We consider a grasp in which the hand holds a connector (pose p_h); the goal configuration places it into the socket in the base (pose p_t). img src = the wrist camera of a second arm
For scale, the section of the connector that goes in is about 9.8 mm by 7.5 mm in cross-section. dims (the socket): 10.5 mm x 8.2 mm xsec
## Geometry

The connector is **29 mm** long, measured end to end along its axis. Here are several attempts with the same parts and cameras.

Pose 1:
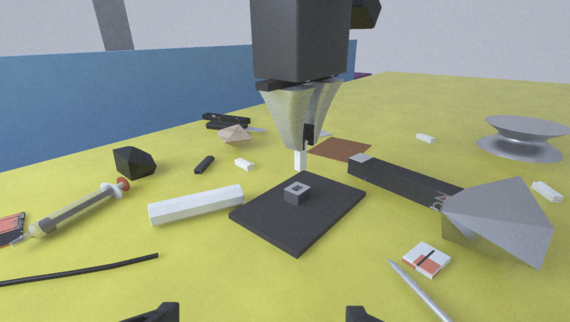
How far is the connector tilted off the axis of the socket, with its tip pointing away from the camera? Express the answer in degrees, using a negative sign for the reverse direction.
0
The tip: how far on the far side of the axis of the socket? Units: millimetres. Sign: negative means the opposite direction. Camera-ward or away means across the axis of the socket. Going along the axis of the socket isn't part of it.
-1.3
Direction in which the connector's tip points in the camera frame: [0.01, 0.91, 0.42]

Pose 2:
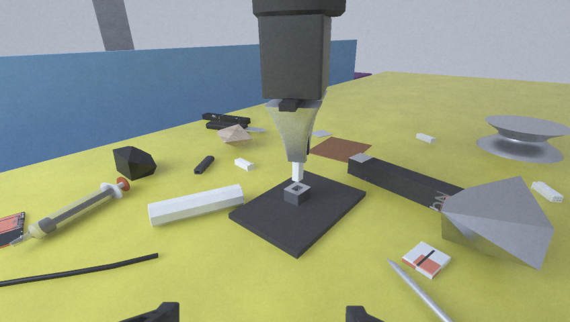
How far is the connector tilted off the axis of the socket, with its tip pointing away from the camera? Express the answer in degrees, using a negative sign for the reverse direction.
-2
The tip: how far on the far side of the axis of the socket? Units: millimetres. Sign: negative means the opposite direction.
2.0
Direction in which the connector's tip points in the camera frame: [-0.01, 0.92, 0.39]

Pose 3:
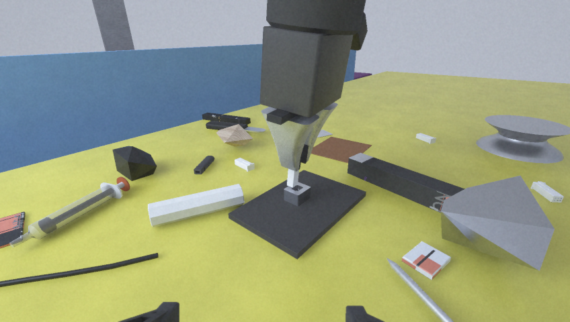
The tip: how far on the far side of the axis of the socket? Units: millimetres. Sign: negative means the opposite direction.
4.6
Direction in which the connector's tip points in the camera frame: [-0.07, 0.89, 0.46]

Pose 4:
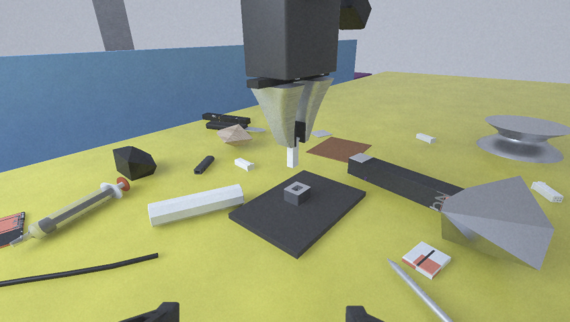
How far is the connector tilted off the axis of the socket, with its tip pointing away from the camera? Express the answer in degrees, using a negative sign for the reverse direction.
1
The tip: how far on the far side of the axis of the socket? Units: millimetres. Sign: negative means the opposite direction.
5.9
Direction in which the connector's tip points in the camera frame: [0.01, 0.90, 0.44]

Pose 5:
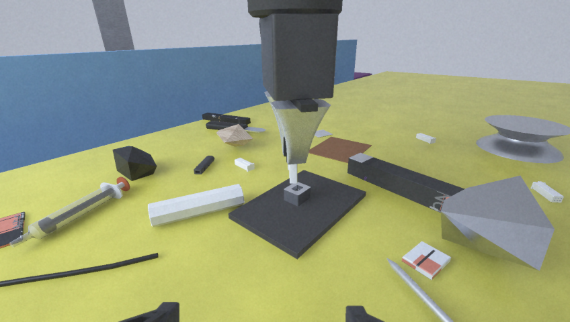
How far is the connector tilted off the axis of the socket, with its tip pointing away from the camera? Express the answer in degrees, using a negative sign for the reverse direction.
1
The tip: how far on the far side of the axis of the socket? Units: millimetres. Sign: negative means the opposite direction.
-1.7
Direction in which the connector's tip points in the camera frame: [0.03, 0.90, 0.43]

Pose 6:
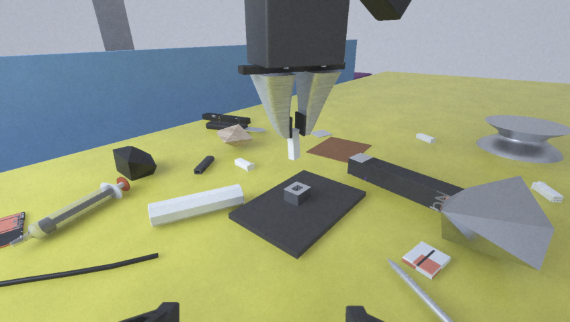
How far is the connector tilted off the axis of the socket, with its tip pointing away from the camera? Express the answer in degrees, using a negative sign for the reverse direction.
0
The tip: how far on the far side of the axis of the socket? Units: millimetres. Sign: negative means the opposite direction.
6.2
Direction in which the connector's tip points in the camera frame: [0.07, 0.91, 0.41]
